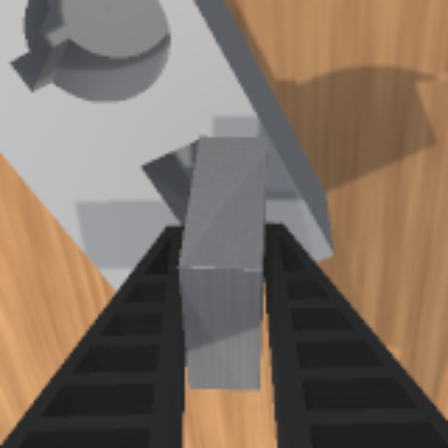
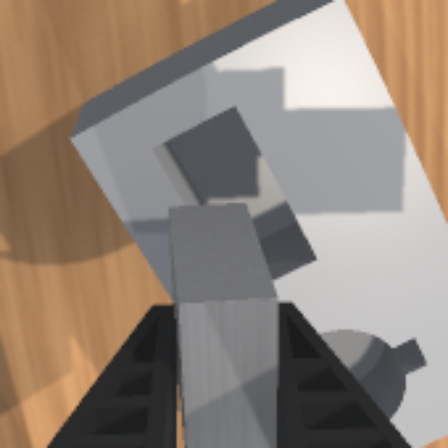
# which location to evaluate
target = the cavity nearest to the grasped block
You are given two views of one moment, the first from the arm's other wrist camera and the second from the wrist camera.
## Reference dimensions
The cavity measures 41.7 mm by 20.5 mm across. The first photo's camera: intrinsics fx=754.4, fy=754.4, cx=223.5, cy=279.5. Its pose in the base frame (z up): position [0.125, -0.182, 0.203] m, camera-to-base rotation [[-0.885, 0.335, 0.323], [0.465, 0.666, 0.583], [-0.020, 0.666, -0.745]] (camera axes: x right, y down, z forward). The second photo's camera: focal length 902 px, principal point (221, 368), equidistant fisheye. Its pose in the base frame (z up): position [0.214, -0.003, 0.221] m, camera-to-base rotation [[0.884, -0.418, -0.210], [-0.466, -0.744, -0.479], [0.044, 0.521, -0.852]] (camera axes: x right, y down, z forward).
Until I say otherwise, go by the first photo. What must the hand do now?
Swing the grasped block's rear end 3 degrees to the right, pivoting on its leading end. Roll it 26 degrees anticlockwise, as seen from its rear end. Move the grasped block 6.3 mm to the left and 13.3 mm further from the camera. Then push it straight in.

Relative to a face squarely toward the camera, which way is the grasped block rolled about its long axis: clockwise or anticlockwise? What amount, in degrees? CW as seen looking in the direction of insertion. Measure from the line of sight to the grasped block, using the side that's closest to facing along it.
5 degrees anticlockwise
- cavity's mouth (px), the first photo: (210, 208)
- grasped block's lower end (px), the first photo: (234, 199)
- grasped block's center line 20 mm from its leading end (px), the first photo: (229, 250)
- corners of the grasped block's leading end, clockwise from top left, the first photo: (199, 136), (267, 137), (264, 255), (205, 253)
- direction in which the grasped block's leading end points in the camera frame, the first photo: [0.06, -0.68, 0.73]
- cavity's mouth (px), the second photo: (237, 205)
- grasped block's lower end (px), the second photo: (209, 285)
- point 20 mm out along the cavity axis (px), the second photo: (243, 240)
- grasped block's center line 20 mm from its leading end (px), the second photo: (217, 328)
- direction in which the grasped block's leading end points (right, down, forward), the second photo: [-0.09, -0.50, 0.86]
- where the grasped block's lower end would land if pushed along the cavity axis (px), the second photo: (207, 259)
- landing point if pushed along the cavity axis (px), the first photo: (234, 168)
